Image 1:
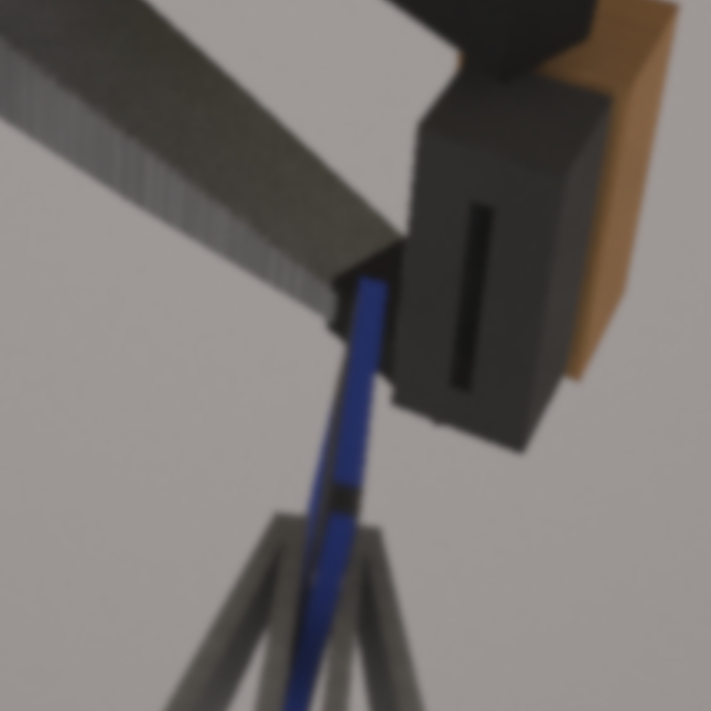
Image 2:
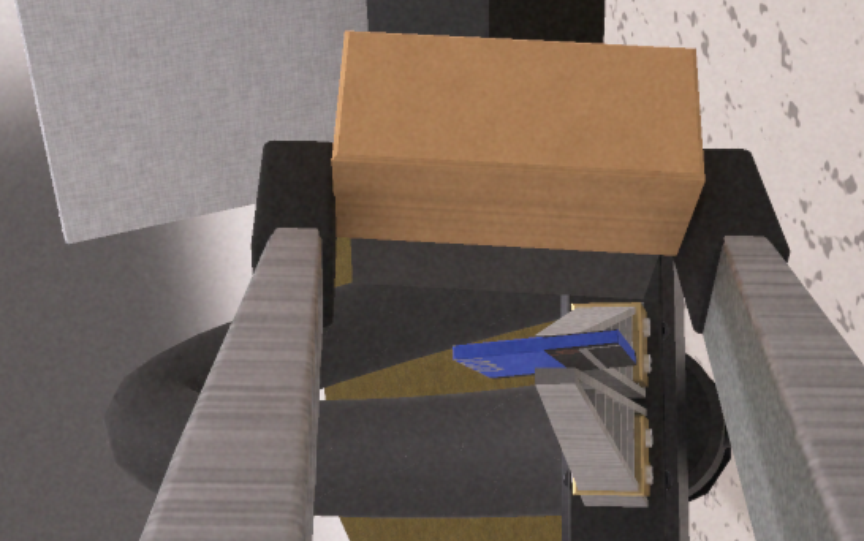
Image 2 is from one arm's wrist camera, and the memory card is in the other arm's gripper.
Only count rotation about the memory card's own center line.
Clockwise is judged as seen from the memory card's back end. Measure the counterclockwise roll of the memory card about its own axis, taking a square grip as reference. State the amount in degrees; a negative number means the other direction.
-5

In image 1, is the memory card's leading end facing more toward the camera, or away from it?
Away

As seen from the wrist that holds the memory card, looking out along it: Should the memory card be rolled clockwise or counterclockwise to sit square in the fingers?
Counterclockwise

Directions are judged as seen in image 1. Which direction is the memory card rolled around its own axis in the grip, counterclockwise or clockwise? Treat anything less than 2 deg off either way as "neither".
Clockwise

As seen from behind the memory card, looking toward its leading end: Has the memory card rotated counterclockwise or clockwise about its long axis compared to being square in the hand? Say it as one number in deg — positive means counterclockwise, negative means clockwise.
-5
